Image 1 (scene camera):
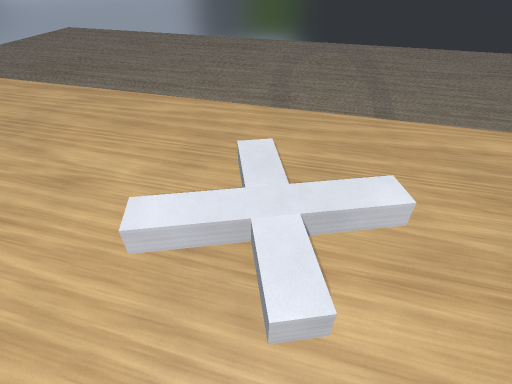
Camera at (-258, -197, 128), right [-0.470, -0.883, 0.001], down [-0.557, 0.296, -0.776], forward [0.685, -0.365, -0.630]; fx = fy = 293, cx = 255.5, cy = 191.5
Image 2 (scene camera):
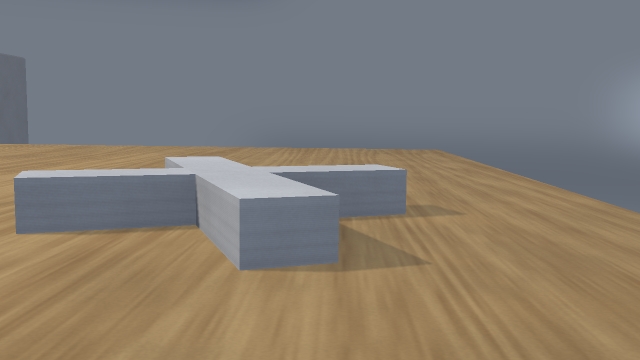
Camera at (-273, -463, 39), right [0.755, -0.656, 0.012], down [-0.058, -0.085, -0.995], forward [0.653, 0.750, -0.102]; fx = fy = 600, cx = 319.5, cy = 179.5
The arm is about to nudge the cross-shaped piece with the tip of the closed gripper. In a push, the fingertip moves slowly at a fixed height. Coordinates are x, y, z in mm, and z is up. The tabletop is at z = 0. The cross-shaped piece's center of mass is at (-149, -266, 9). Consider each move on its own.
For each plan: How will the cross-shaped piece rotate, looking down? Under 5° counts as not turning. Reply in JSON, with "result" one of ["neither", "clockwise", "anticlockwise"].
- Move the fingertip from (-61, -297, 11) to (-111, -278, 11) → {"result": "neither"}
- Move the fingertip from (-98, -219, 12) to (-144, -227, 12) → {"result": "anticlockwise"}
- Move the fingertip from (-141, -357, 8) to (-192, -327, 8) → {"result": "clockwise"}
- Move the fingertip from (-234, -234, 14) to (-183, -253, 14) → {"result": "neither"}
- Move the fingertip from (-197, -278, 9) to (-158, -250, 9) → {"result": "clockwise"}
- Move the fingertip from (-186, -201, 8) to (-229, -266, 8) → {"result": "anticlockwise"}
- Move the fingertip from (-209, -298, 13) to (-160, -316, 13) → {"result": "anticlockwise"}
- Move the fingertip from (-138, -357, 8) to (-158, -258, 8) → {"result": "clockwise"}
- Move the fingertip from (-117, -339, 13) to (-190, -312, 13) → {"result": "clockwise"}
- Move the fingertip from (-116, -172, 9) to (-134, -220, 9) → {"result": "neither"}
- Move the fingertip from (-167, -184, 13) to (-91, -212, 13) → {"result": "clockwise"}
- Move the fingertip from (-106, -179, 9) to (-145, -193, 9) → {"result": "anticlockwise"}
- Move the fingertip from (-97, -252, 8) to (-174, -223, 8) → {"result": "anticlockwise"}
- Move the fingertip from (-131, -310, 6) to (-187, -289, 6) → {"result": "clockwise"}
